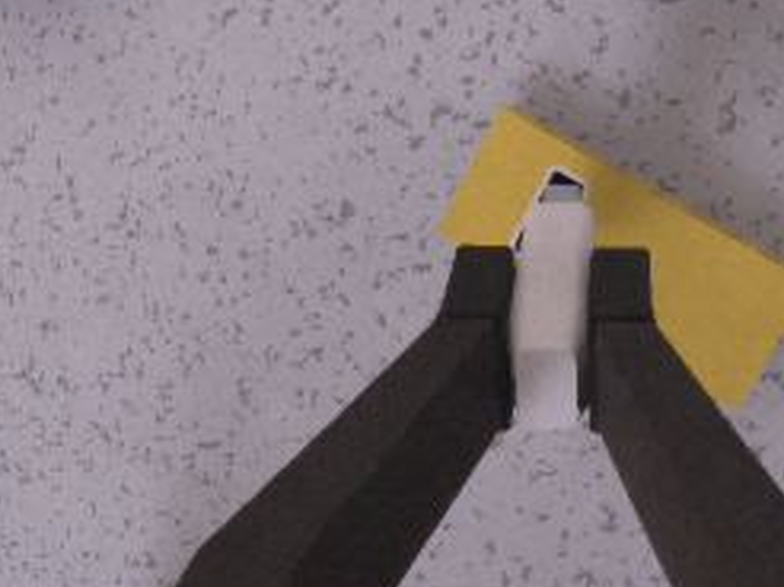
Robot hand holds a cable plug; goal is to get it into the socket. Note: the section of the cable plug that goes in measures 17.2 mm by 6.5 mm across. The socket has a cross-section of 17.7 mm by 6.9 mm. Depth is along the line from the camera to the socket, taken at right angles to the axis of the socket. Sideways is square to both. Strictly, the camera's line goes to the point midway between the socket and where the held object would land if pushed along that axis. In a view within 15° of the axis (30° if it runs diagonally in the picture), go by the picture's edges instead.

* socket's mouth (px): [548, 218]
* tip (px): [564, 226]
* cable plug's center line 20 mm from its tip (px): [557, 288]
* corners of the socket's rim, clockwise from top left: [555, 168], [586, 187], [542, 267], [512, 248]
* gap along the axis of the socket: 1.0 cm
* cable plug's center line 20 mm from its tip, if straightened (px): [528, 238]
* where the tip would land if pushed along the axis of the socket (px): [579, 221]
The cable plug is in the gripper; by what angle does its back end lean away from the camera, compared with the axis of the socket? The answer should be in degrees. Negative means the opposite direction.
-3.7
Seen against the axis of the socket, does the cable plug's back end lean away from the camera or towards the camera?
towards
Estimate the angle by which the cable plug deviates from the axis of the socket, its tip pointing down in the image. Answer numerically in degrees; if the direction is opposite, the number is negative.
-27.4
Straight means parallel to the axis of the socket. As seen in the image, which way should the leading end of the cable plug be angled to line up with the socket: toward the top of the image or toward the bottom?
bottom
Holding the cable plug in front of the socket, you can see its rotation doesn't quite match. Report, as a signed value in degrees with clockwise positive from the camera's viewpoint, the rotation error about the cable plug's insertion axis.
-25.9 degrees
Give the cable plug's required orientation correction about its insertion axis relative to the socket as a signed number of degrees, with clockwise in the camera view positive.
25.9°
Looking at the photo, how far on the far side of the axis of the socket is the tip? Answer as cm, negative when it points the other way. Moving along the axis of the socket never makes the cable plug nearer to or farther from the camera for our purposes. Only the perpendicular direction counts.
-0.5
